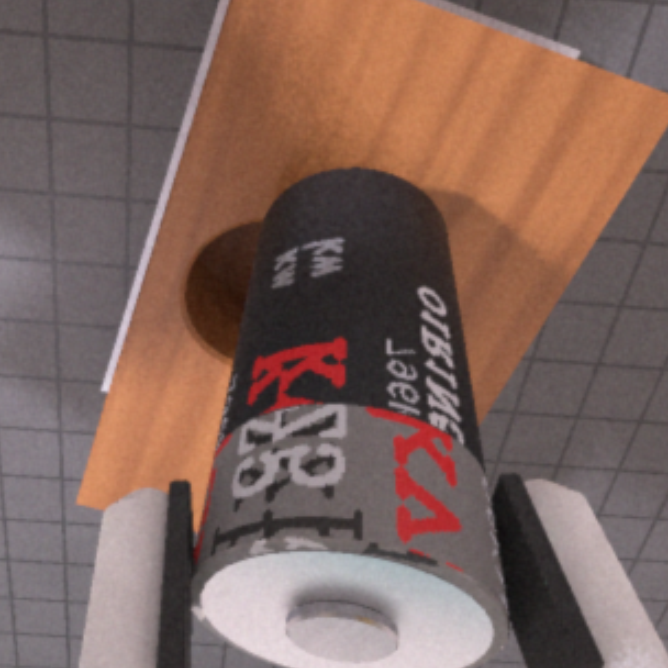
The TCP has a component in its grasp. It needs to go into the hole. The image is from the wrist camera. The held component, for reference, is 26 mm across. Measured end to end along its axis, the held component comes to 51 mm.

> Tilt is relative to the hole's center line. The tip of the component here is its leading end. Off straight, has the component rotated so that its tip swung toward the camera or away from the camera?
Toward the camera

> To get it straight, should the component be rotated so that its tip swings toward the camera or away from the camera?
Away from the camera

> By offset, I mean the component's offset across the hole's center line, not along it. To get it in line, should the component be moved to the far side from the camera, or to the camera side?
To the far side from the camera, 9.7 mm.

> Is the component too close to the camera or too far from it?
Too close

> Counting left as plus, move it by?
13.6 mm

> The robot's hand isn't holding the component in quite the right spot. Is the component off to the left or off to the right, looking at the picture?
It's off to the right.

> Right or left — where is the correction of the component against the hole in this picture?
Left

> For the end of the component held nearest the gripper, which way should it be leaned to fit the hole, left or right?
right

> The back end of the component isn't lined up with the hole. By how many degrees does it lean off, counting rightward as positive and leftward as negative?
-11°

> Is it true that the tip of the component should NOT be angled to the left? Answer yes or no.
no
